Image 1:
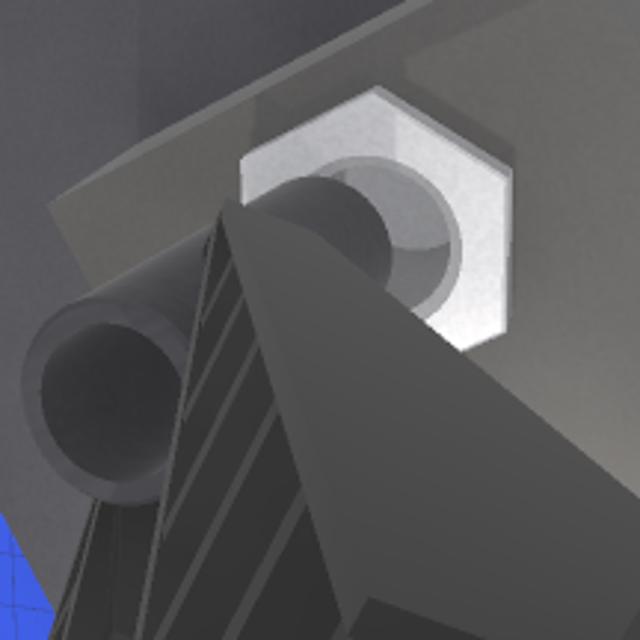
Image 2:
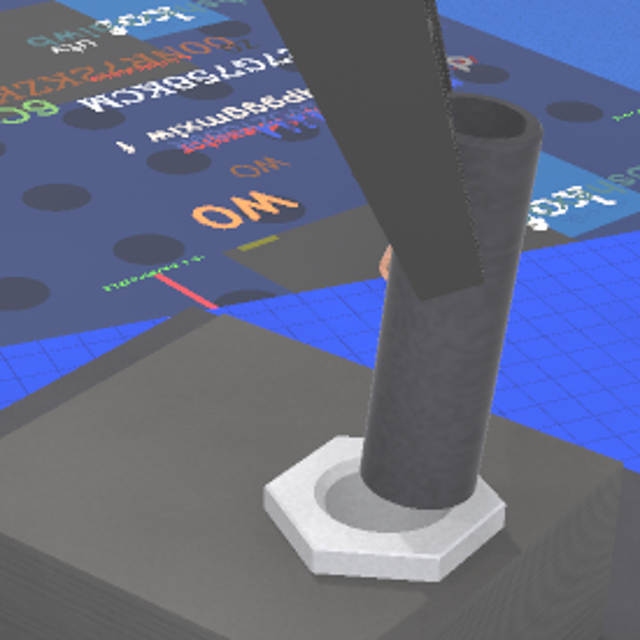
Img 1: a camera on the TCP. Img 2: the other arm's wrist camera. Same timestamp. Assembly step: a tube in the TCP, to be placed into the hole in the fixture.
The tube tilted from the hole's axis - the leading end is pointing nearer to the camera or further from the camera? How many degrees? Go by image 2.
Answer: 1° further

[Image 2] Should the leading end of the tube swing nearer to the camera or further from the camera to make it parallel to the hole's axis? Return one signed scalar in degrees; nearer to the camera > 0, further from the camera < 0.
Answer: 1

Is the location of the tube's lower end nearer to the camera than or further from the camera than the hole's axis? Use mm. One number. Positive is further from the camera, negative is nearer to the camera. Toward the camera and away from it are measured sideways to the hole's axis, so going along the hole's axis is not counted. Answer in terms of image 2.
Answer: 3.4
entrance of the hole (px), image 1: (370, 245)
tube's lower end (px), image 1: (318, 251)
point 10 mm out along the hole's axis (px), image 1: (351, 271)
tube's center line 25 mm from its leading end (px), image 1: (242, 307)
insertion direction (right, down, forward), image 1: [0.31, -0.11, 0.94]
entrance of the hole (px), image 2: (385, 492)
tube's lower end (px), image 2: (418, 475)
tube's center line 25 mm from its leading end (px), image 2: (443, 326)
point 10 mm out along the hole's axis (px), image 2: (387, 433)
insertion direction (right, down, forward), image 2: [-0.07, 0.84, 0.54]
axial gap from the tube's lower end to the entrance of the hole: 1.0 mm
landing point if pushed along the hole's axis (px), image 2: (418, 481)
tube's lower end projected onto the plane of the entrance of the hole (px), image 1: (320, 248)
